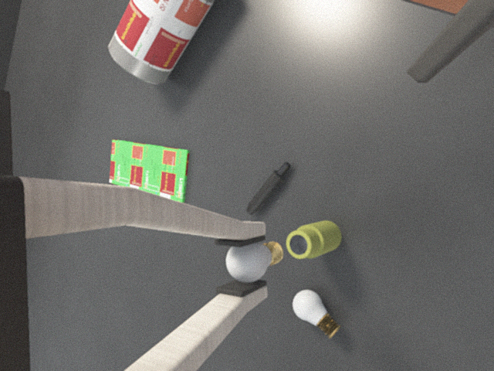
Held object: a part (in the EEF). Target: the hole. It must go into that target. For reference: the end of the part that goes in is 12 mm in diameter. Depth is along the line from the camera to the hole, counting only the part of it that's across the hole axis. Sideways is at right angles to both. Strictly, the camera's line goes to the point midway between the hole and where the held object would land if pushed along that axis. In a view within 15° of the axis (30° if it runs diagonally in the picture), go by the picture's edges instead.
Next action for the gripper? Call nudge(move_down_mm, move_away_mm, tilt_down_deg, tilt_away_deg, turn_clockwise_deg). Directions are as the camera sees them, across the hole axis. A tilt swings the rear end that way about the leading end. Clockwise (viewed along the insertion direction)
nudge(0.1, 0.1, 0, 0, 0)

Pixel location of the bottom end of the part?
[274, 252]

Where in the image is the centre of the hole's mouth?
[298, 244]

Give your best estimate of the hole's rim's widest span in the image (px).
21 px

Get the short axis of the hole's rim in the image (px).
18 px

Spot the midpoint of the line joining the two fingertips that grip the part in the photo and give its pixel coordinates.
[253, 258]

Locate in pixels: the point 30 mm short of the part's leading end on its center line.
[240, 262]

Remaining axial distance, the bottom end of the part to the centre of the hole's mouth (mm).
27.3 mm

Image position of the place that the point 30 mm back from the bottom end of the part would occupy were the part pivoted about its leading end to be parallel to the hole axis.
[240, 262]

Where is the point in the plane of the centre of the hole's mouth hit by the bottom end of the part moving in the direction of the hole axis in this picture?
[298, 244]

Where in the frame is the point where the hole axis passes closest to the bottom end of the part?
[274, 252]
